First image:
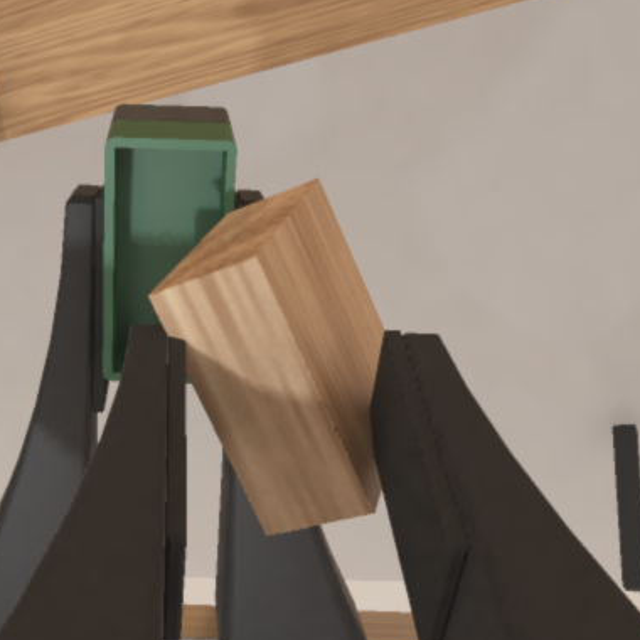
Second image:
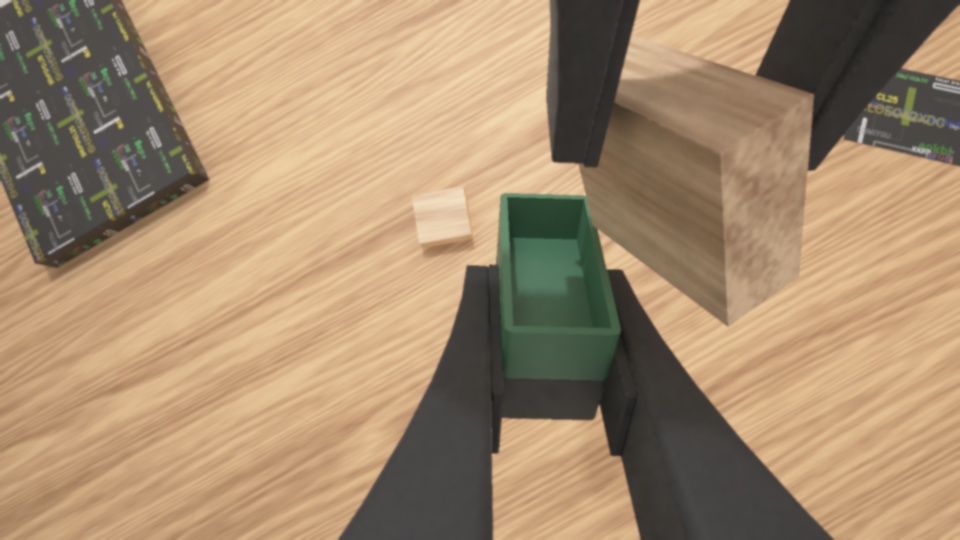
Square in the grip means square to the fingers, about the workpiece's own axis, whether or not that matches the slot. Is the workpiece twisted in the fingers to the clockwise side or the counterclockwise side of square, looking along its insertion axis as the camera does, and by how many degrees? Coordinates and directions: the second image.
the counterclockwise side, 29 degrees
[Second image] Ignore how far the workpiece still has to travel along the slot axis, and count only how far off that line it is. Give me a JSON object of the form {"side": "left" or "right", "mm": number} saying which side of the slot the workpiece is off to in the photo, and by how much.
{"side": "right", "mm": 21.5}
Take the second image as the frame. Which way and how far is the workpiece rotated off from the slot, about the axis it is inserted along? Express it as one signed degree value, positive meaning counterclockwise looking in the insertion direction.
+29°
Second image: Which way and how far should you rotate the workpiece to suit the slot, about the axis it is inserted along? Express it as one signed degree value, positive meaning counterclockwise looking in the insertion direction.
-29°
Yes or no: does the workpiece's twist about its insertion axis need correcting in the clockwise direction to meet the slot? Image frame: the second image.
Yes
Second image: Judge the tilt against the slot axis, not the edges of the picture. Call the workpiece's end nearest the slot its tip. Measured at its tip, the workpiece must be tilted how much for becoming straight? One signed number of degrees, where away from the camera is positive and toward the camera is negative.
-8°
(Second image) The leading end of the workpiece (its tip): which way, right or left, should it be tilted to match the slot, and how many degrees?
Left, 18°
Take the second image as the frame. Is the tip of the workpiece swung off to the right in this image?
Yes.
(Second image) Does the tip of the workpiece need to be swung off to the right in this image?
No.
